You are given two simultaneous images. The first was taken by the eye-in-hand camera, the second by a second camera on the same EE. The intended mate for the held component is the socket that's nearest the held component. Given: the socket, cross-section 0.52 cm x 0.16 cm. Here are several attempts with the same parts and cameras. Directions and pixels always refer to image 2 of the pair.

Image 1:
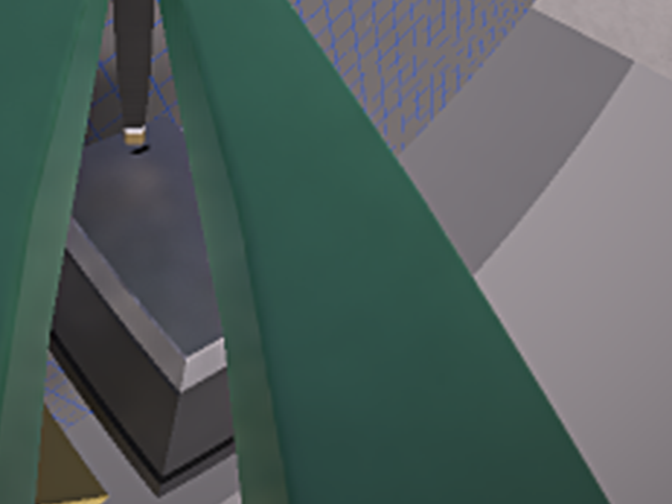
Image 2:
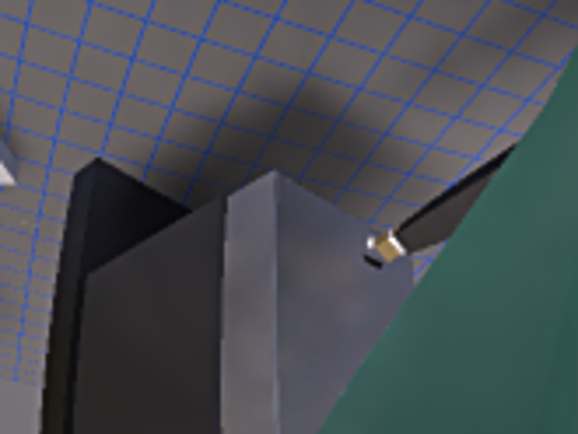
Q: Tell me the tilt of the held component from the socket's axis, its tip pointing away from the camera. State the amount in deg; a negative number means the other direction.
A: -1.3
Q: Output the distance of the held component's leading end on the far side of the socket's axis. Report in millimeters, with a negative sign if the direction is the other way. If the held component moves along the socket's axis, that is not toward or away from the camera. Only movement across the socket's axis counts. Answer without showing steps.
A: -2.5
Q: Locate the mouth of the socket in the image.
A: (372,261)
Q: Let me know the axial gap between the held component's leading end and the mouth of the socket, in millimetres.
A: 4.1

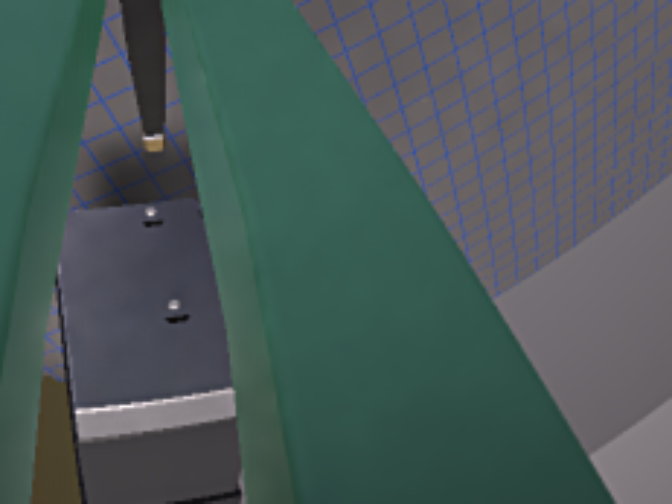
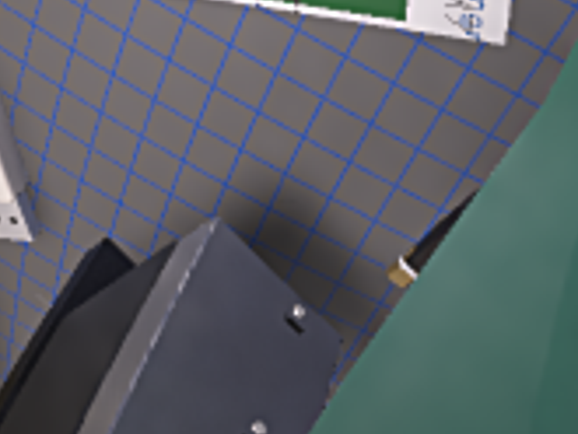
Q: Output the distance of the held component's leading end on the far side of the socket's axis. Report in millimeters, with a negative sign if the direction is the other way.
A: -3.2
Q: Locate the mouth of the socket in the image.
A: (293,325)
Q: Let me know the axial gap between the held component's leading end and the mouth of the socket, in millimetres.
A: 25.1

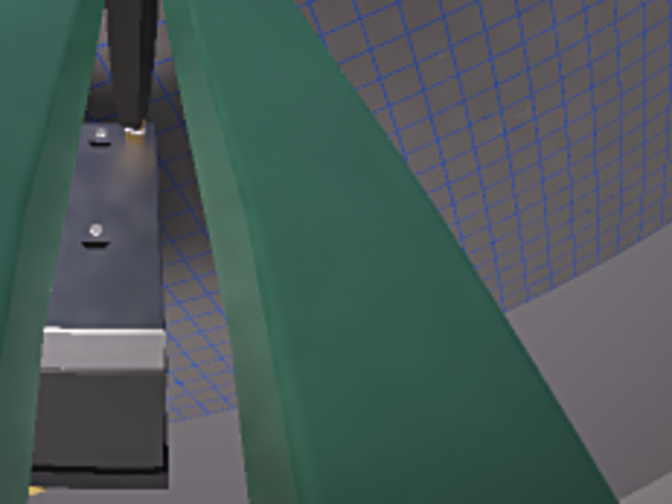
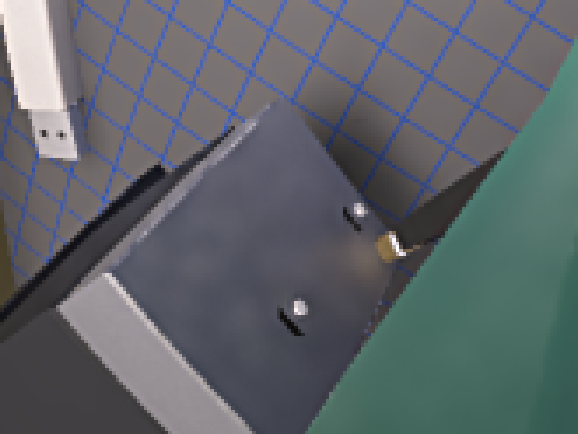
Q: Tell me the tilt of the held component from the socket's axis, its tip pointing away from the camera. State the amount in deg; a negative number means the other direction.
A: 0.0
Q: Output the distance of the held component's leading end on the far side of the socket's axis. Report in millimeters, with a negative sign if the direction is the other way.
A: 2.0
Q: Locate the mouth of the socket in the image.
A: (352,221)
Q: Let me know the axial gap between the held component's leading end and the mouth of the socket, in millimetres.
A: 0.6

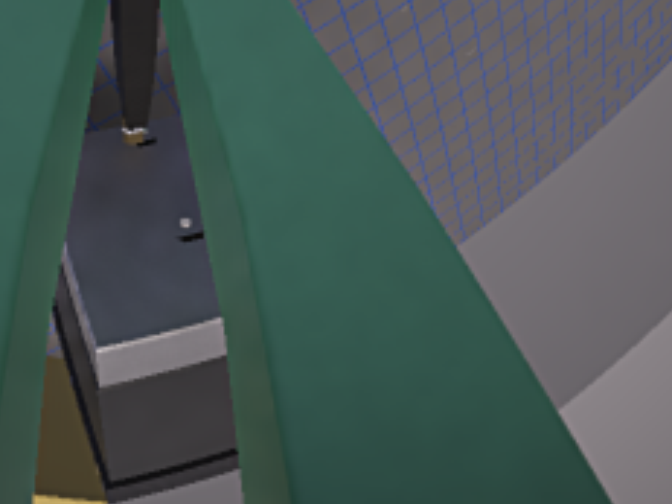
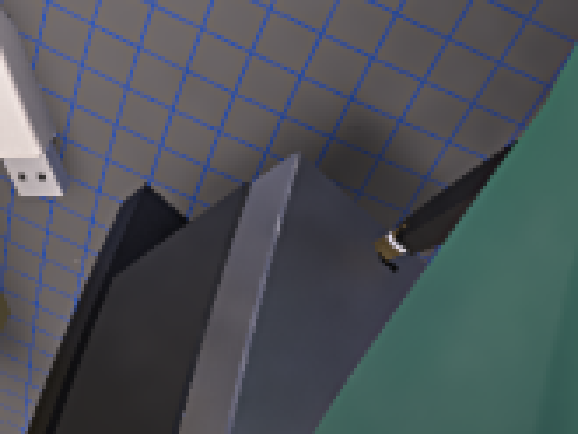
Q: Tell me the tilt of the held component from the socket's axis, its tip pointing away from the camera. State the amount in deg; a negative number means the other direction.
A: -0.5
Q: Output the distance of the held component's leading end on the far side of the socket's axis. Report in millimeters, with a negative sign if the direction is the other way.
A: -1.2
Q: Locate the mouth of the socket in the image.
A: (388,263)
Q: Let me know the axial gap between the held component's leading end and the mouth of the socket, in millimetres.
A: 0.8

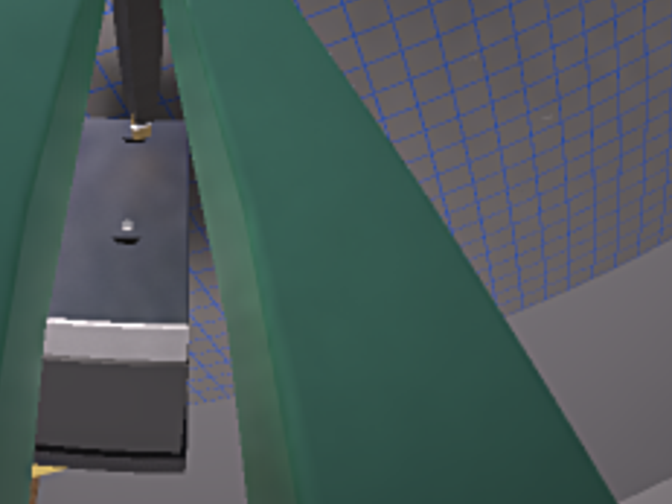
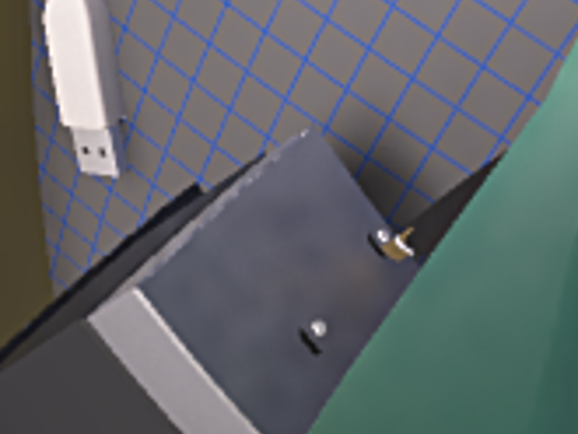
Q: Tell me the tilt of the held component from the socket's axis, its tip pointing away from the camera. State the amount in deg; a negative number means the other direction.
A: 0.5
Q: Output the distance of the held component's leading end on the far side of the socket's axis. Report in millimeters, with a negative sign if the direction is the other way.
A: -1.1
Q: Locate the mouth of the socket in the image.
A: (375,246)
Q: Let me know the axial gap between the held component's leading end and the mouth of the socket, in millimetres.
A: 2.7

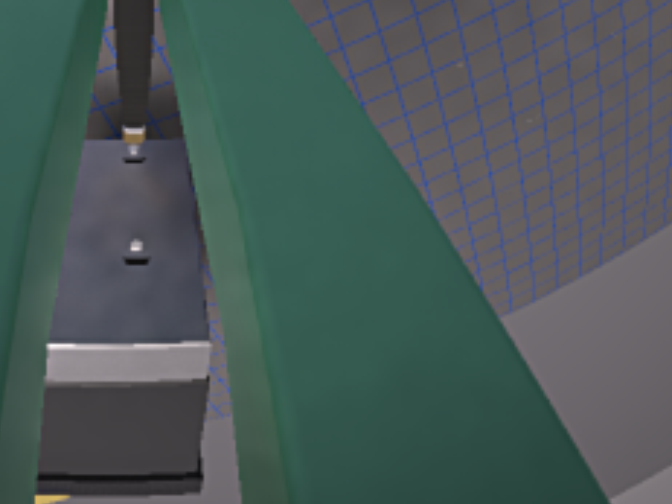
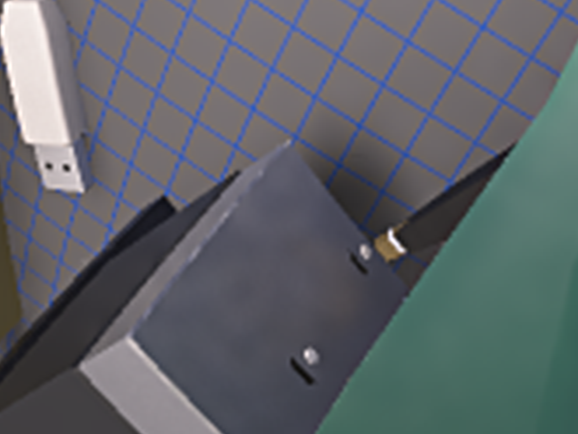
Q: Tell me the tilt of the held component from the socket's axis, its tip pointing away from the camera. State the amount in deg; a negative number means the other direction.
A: 0.1
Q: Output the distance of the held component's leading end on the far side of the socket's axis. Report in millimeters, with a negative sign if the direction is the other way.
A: 0.1
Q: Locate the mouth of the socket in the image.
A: (358,264)
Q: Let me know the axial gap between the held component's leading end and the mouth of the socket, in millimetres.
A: 5.0
